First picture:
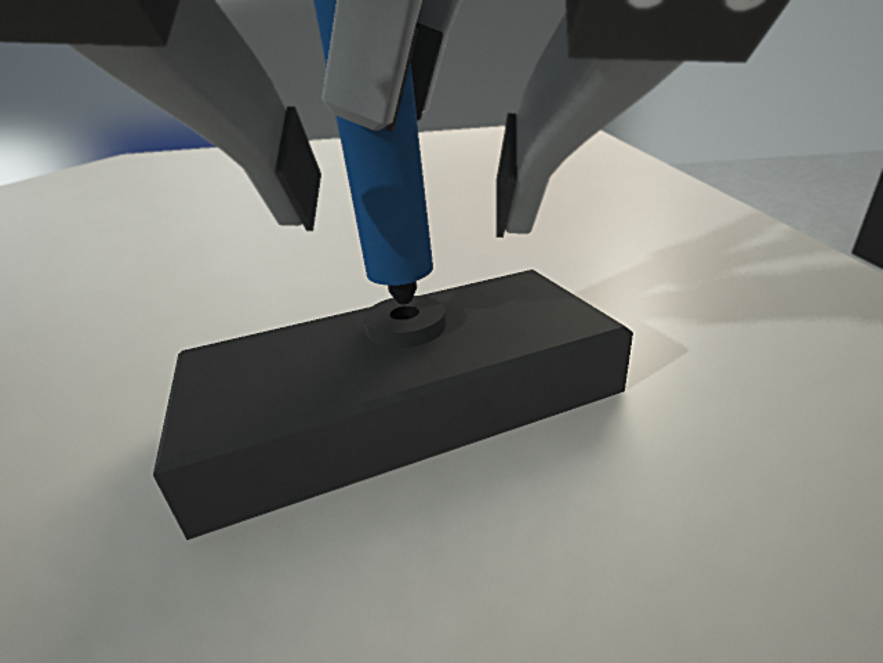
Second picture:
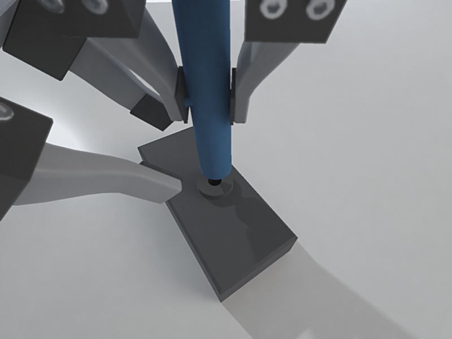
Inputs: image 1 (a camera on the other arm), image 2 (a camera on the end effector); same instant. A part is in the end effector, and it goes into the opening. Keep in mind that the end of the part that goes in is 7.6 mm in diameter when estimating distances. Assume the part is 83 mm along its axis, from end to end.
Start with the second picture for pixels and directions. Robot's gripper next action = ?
Tilt the part's top 2° right, pivoting on its lower end. Move the part 1.3 mm left. Then guide it straight in.
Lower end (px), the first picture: x=404, y=300
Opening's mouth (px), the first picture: x=404, y=312
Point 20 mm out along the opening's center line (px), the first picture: x=395, y=238
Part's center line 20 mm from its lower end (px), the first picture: x=393, y=226
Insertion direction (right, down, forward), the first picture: [0.07, 0.87, 0.49]
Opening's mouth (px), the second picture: x=214, y=180
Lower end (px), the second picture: x=216, y=177
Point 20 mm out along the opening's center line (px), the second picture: x=213, y=156
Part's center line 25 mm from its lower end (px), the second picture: x=214, y=144
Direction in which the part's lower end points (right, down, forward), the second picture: [0.03, 0.66, 0.75]
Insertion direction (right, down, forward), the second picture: [-0.01, 0.65, 0.76]
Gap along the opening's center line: 2.8 mm
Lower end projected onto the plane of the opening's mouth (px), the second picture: x=217, y=180
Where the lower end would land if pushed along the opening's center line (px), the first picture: x=405, y=310

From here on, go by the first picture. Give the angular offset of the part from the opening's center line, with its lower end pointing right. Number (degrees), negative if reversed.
1
